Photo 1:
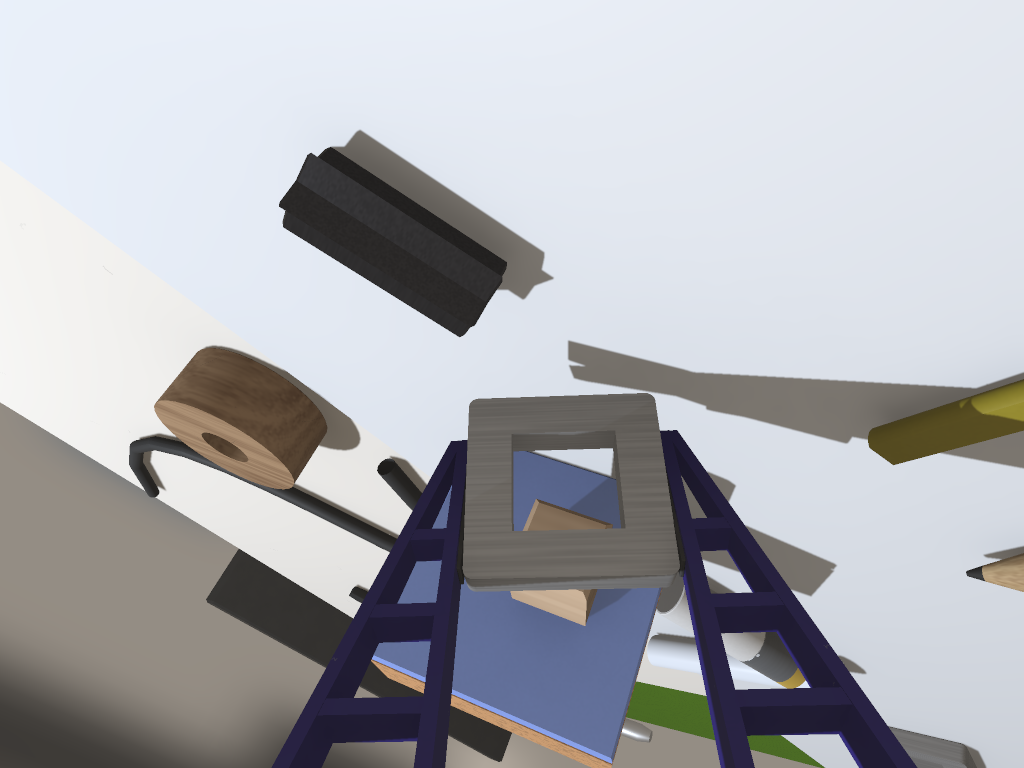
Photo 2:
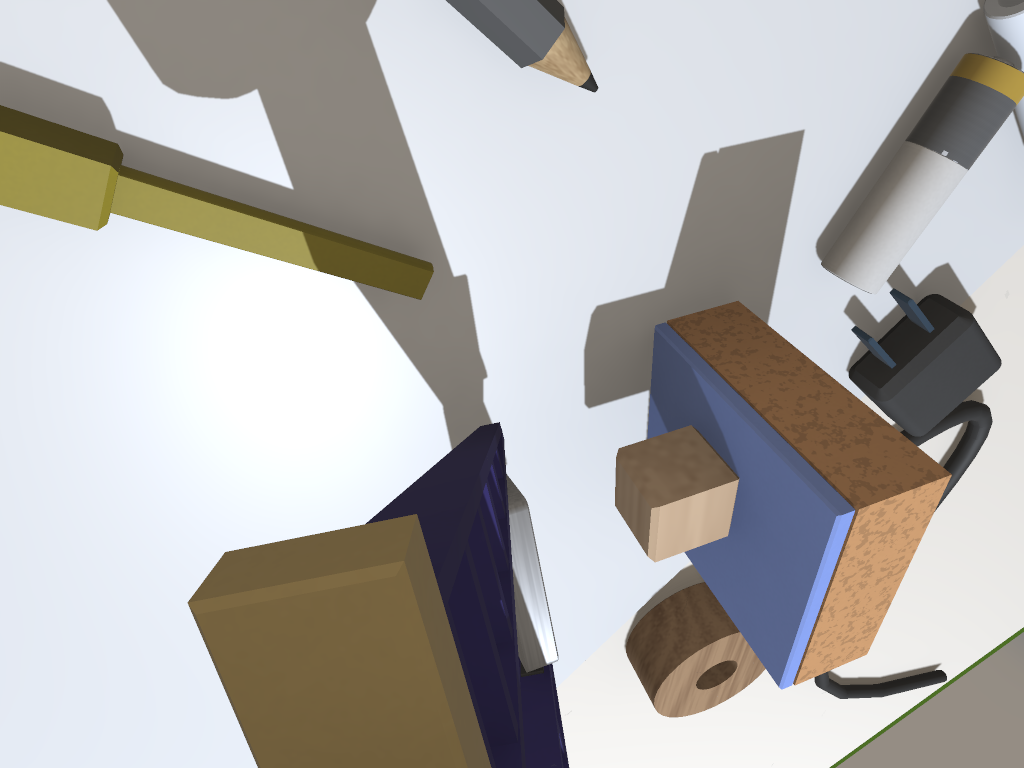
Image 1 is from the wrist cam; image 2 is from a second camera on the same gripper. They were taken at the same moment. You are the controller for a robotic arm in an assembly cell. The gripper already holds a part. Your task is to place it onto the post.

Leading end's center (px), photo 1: [565, 495]
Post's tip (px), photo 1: [560, 545]
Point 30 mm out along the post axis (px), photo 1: [557, 481]
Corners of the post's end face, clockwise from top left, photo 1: [538, 502], [606, 525], [583, 592], [512, 566]
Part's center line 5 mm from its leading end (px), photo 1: [565, 482]
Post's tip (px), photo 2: [631, 506]
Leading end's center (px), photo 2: [517, 542]
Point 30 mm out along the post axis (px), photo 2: [499, 552]
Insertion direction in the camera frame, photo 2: [0.94, -0.27, 0.22]
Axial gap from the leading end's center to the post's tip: 26.1 mm
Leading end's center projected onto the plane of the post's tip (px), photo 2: [632, 503]
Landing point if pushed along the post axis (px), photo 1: [566, 549]

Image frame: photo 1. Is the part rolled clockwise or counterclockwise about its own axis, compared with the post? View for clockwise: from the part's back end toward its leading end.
Counterclockwise

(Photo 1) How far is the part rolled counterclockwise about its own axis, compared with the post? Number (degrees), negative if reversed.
22.3

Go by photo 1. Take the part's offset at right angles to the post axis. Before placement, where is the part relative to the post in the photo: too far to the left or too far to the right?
It's too far to the right.

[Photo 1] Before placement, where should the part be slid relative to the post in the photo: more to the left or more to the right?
It should be slid more to the left.

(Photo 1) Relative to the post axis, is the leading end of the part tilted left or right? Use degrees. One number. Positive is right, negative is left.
-0.9

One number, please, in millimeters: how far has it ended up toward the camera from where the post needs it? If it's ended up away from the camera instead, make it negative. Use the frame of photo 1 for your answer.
+0.9 mm

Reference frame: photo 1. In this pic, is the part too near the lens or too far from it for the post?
Too near
